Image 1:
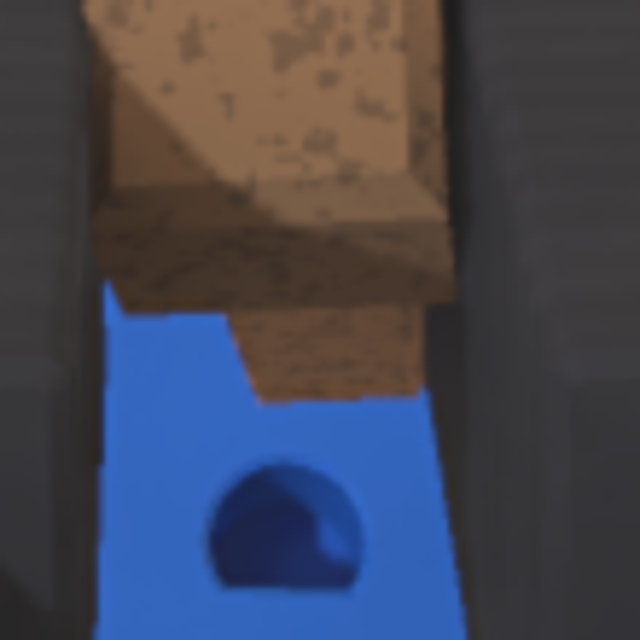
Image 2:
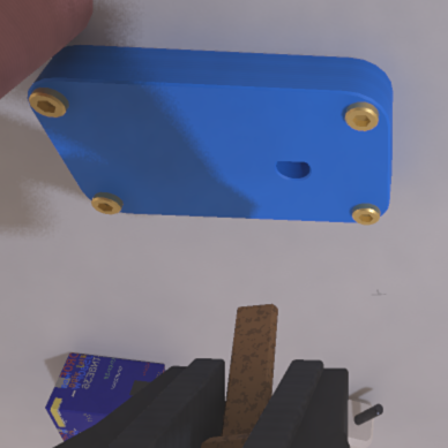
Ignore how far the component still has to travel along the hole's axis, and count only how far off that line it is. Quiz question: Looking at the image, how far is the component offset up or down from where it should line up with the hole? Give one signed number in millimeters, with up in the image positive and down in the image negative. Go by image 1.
+0.6 mm
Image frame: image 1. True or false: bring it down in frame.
True
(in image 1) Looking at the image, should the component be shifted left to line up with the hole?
Yes
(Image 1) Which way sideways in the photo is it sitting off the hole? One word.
right
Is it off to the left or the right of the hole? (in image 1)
right
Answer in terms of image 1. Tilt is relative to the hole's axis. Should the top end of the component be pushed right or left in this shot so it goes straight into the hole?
Right.
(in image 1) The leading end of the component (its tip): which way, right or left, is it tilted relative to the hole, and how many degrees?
Right, 7°
